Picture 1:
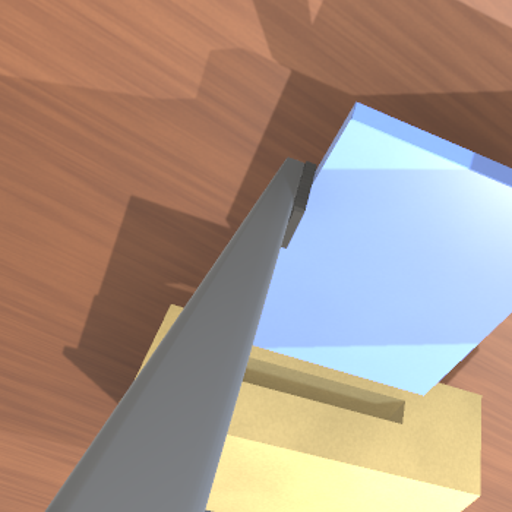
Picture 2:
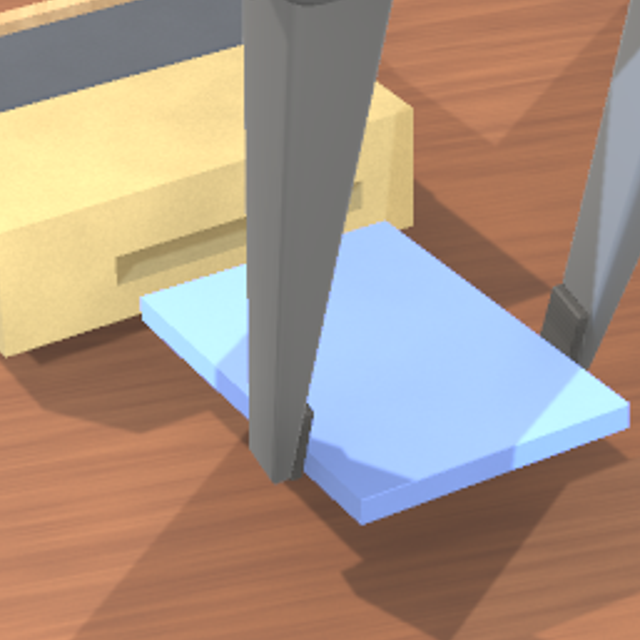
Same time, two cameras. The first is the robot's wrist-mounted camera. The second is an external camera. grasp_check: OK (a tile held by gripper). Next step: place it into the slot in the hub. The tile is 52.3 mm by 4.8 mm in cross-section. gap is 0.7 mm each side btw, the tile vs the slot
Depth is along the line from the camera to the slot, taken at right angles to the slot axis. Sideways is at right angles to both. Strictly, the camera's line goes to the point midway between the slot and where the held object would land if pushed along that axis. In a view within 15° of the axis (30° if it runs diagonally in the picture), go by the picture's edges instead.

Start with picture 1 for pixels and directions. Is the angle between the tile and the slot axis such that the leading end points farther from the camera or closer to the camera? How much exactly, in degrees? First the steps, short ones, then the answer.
If it were straight, the tile would be seen about 33° from end-on
It's seen about 31° from end-on
Its back end leans 33 - 31 = 2° closer to the camera, so its leading end points farther from the camera
Answer: Farther, 2 degrees
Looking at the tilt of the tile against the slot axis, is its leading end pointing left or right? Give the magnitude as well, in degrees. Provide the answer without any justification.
Left, 2 degrees
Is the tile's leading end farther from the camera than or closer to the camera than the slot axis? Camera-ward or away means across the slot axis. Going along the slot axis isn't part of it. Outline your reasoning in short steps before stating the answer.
Picture 1: leading end at (330, 358), slot at (307, 386)
Picture 2: leading end at (265, 268), slot at (242, 232)
Let g be the gap along the axis, d the offset away from picture 1's camera, and s the offset to the right in picture 1
s ≈ 0.5 mm
In picture 1 it looks 7.7 mm out along the axis: 0.51 g + 0.86 d = 7.7
In picture 2 it looks 2.3 mm across the axis (down is positive): 0.87 d + 0.48 s = 2.3
Solving: g = 11.1 mm, d = 2.4 mm
Answer: Farther
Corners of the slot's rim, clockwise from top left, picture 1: (206, 345), (405, 400), (402, 424), (196, 369)
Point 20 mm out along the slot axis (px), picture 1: (336, 346)
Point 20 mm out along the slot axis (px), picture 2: (295, 278)
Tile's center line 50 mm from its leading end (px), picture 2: (406, 386)
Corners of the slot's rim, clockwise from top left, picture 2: (115, 257), (362, 180), (362, 208), (117, 286)
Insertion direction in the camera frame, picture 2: [-0.50, -0.40, 0.77]
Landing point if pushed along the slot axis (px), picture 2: (236, 242)
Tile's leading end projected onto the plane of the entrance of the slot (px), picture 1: (314, 379)
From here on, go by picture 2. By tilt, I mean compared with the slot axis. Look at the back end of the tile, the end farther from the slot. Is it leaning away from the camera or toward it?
Toward it
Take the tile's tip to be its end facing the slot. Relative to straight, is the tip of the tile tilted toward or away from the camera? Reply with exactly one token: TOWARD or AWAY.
AWAY
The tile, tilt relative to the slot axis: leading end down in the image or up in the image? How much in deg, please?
Down, 1 degree
